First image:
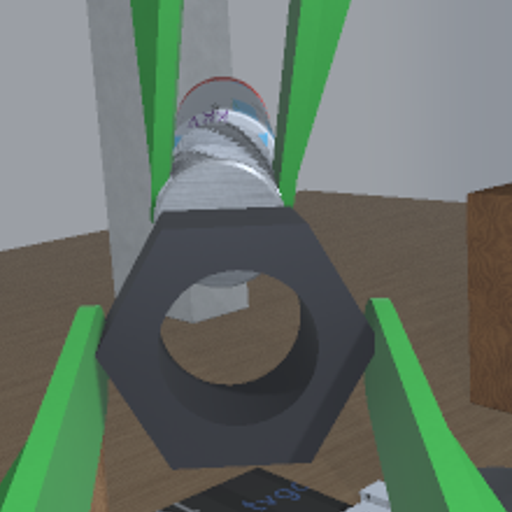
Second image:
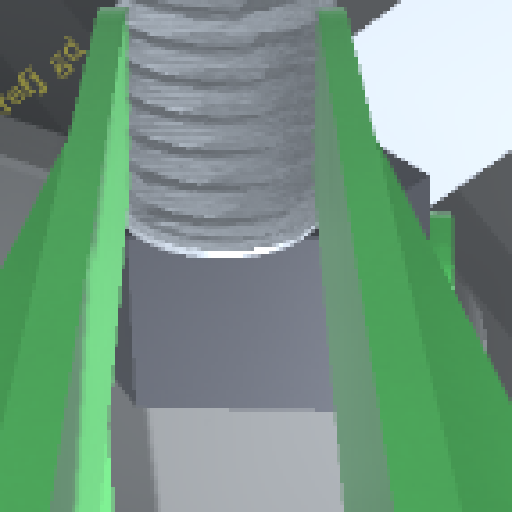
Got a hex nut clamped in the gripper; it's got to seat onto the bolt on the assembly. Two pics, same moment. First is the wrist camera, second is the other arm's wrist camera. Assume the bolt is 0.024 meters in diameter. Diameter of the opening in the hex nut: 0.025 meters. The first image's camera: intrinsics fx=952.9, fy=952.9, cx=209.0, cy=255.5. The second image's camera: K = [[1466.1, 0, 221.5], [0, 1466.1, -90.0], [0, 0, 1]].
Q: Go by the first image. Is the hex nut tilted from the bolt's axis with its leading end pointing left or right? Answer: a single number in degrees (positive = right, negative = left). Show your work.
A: Leading end at (229, 316)
20 mm back along its center line: (238, 348)
If it were straight, that would be at (230, 359)
The difference has a component of 8.0 px right
At about 6.44 px/mm, that's 8.0 / 6.44 = 1.2 mm
Its rear end leans asin(1.2 / 20) = 3° that way, so its leading end points left
=> -3
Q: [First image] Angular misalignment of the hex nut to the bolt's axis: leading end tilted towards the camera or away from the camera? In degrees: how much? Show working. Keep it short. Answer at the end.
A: If it were straight, the hex nut would be seen about 19° from end-on
It's seen about 15° from end-on
Its rear end leans 19 - 15 = 4° towards the camera, so its leading end points away from the camera
=> 4 degrees away
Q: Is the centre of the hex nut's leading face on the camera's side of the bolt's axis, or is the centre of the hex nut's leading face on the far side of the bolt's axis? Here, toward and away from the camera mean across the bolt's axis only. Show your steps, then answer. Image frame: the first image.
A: The first image: leading end at (229, 316), bolt at (219, 226)
The second image: leading end at (244, 172), bolt at (219, 209)
Let g be the gap along the axis, d the offset away from the first image's camera, and s the offset to the right in the first image
s ≈ 1.7 mm
In the first image it looks 15.9 mm out along the axis: 0.24 g + 0.97 d - 0.02 s = 15.9
In the second image it looks -4.4 mm out along the axis: 0.89 g - 0.45 d + 0.03 s = -4.4
Solving: g = 2.9 mm, d = 15.7 mm
=> far side
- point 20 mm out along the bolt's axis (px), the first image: (219, 257)
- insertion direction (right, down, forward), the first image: [0.02, -0.27, 0.96]
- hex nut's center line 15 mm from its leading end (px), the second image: (249, 288)
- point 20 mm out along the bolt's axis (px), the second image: (217, 368)
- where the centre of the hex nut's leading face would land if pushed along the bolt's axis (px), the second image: (245, 150)
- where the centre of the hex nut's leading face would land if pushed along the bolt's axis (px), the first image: (229, 311)
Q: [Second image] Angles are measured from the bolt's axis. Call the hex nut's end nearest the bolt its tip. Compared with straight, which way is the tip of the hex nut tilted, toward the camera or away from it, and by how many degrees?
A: Away from the camera, 5°
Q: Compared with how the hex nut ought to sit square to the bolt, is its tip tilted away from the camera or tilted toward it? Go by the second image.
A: Away from the camera
